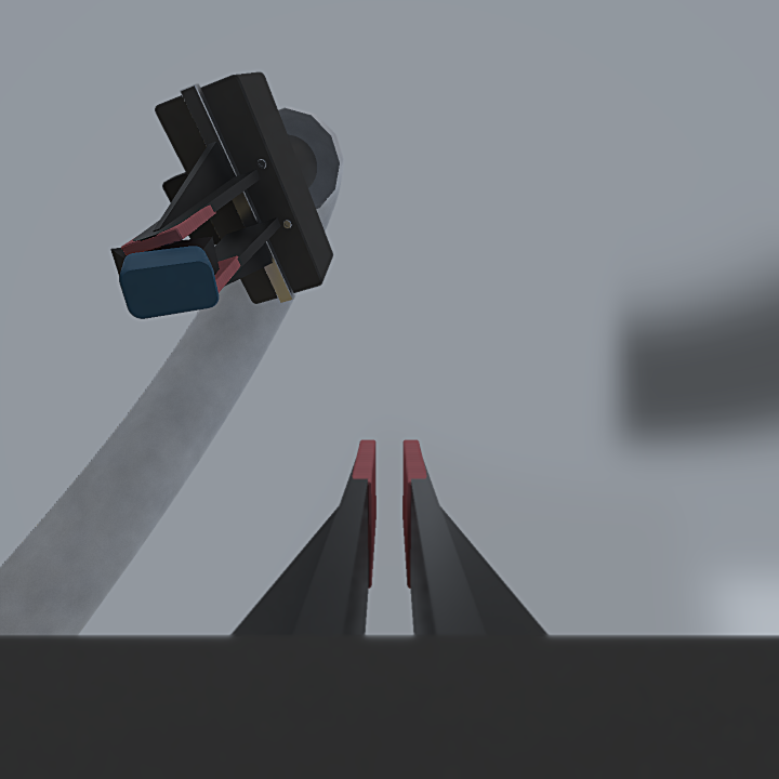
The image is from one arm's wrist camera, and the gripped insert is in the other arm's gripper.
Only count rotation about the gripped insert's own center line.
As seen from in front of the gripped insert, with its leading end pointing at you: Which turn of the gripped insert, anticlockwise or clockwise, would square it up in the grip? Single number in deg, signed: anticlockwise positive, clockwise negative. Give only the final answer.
16
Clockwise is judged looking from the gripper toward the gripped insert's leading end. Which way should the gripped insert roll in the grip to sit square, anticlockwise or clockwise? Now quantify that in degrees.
Clockwise, 16 deg
